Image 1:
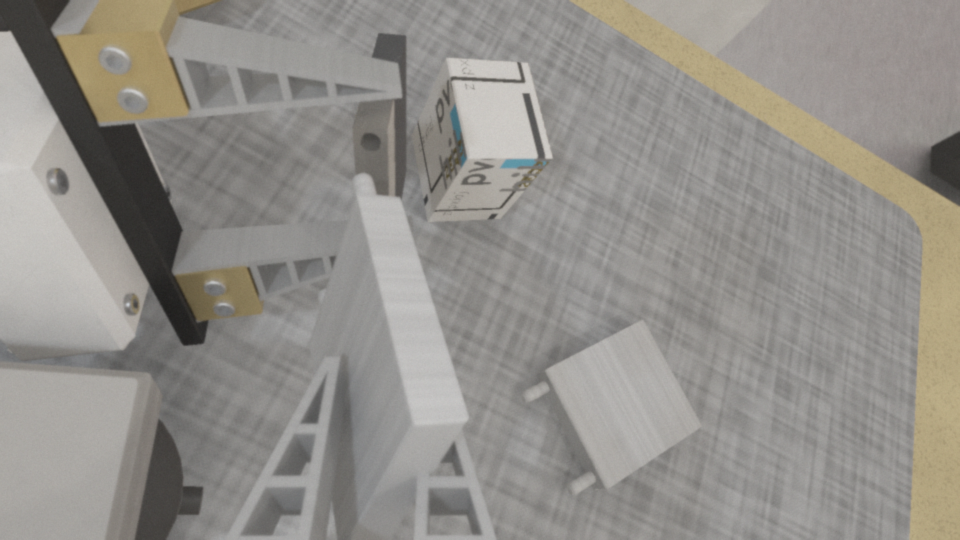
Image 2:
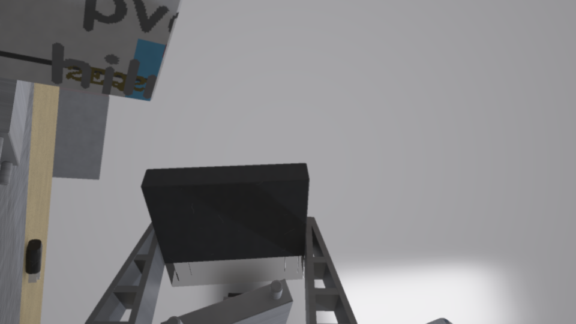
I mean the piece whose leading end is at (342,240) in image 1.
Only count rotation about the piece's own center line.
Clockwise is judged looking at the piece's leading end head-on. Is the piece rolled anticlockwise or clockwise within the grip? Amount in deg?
Anticlockwise, 20°
